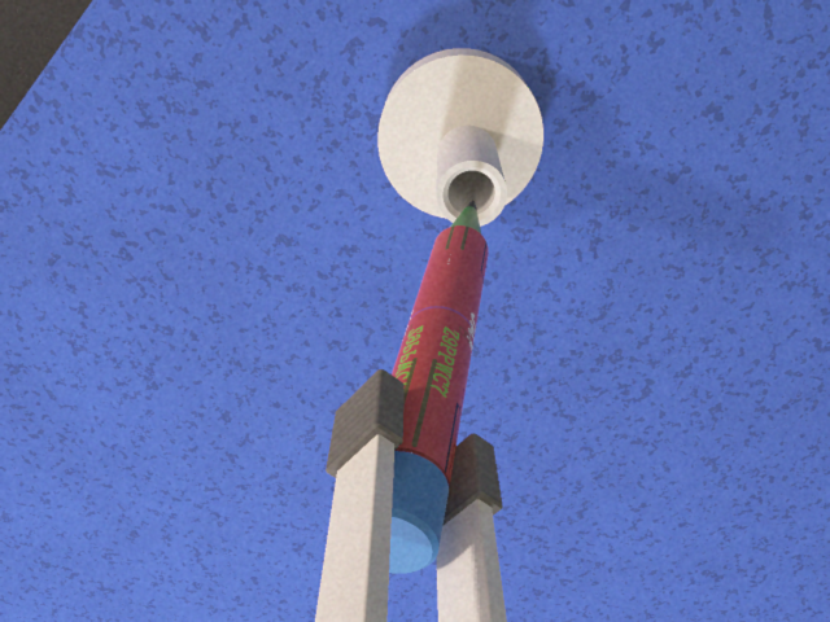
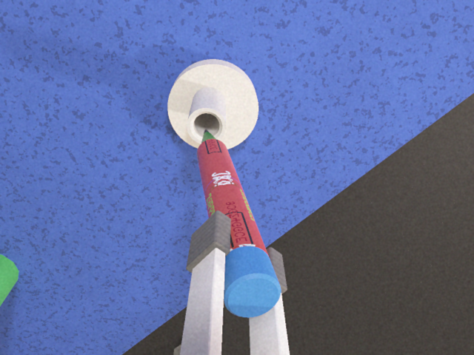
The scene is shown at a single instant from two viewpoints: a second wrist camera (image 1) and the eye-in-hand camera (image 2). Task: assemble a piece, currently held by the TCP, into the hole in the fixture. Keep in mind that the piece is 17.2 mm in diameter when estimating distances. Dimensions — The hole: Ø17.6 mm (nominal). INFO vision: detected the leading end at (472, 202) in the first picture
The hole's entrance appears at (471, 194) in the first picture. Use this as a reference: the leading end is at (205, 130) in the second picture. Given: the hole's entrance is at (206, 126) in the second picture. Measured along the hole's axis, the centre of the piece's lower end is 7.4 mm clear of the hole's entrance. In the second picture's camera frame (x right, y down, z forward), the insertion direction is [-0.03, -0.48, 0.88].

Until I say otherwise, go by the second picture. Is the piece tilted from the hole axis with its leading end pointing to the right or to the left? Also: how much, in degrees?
left, 8 degrees
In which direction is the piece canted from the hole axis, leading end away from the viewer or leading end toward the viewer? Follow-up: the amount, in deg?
away, 4 degrees
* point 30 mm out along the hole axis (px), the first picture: (475, 226)
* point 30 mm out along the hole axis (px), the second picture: (204, 145)
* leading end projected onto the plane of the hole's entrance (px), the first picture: (471, 195)
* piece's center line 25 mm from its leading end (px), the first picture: (465, 232)
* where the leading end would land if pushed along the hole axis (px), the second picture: (206, 126)
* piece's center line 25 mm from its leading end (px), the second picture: (209, 144)
